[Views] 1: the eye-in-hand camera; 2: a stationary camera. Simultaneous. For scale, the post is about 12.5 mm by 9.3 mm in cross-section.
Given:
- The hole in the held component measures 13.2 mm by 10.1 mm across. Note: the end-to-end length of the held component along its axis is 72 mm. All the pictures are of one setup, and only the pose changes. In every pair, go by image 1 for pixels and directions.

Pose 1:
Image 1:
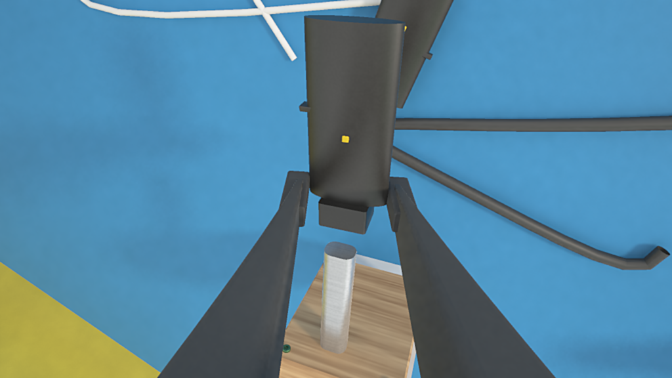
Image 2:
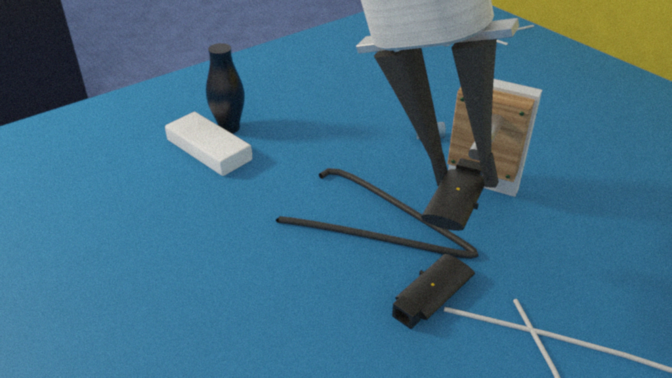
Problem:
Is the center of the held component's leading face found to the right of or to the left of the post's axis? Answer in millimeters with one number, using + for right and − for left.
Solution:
+1.6
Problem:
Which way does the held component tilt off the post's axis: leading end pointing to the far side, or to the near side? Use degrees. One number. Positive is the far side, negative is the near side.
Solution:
+3
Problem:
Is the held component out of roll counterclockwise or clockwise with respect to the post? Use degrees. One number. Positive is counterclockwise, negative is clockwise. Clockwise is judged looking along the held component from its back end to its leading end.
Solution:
+1

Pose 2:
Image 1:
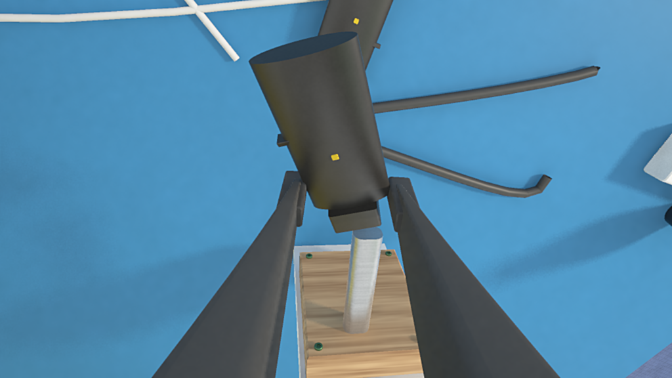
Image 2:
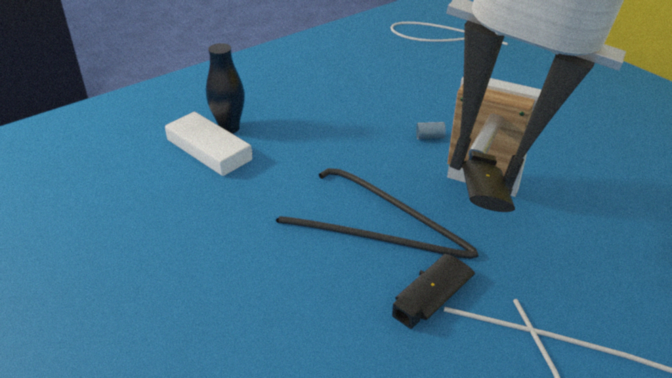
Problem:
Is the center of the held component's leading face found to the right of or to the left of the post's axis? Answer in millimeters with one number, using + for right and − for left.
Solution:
-5.2
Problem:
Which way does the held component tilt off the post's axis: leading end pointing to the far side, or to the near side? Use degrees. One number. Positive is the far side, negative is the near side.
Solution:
+20
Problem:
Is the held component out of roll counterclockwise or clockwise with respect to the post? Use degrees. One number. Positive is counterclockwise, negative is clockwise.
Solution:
-8

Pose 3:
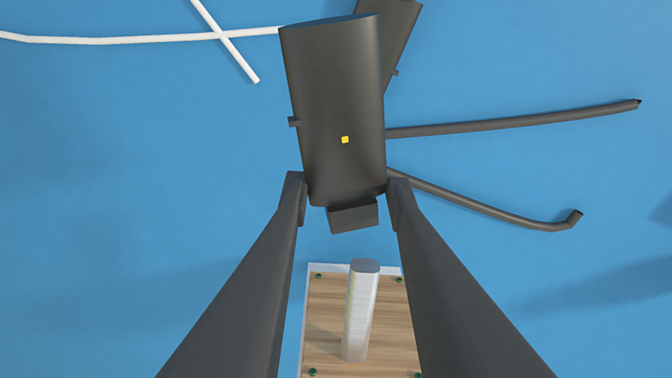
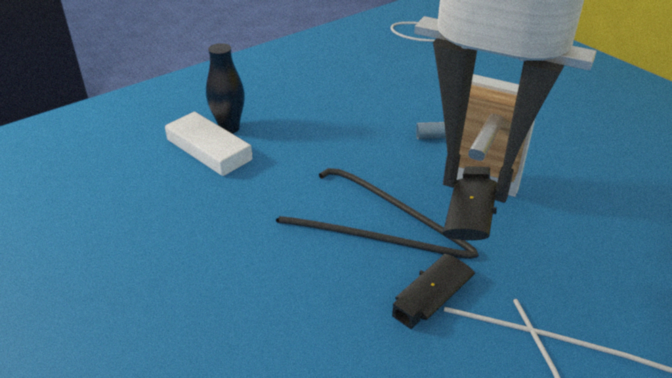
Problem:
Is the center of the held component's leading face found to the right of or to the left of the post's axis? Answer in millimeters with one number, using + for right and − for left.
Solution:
-7.6
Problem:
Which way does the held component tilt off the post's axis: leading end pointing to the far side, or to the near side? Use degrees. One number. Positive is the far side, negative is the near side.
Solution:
+5
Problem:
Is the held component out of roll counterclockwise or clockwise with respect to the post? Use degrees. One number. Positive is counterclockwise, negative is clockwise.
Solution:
+11

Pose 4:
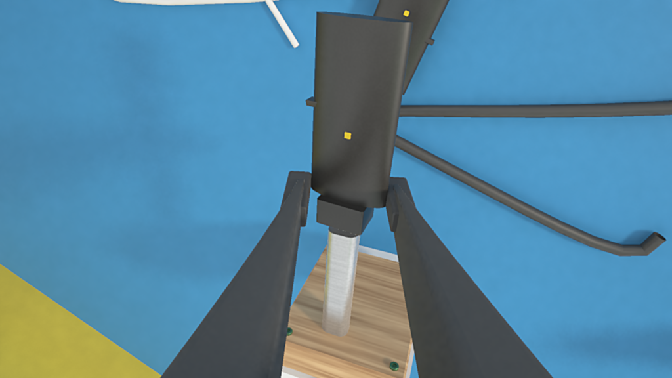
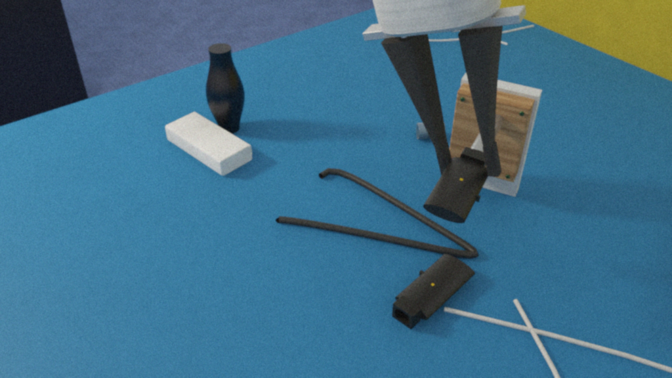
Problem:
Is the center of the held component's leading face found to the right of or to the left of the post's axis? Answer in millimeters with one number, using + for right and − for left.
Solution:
-0.1
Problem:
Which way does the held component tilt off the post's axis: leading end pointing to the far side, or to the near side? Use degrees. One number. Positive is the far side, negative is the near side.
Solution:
+1
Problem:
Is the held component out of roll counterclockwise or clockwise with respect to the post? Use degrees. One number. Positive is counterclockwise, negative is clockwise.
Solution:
-5
